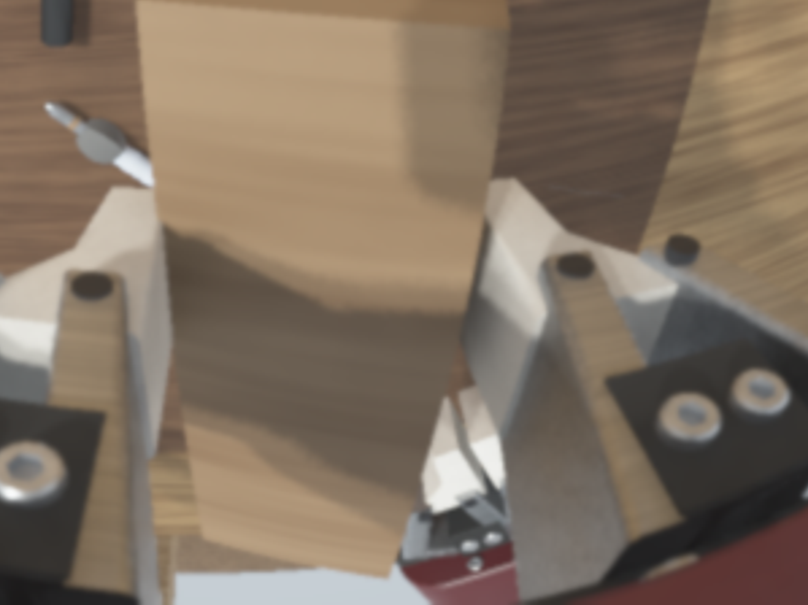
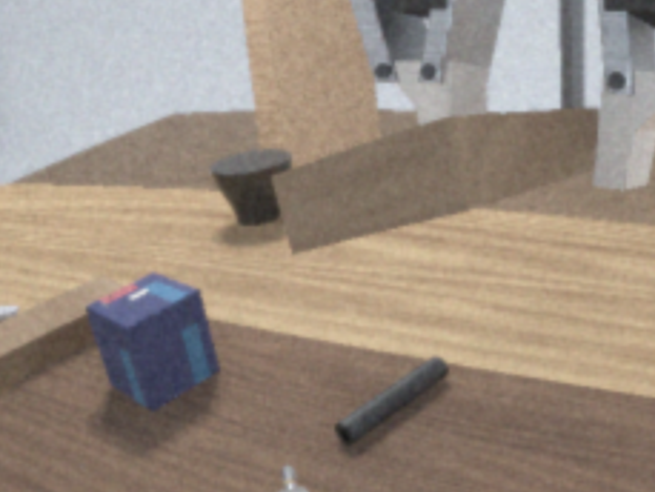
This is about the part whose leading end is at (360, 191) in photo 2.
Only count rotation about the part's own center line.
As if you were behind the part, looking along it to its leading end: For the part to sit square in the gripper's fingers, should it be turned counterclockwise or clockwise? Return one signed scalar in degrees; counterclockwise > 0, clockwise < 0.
19

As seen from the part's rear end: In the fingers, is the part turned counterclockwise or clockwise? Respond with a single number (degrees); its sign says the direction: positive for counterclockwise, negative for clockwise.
-19
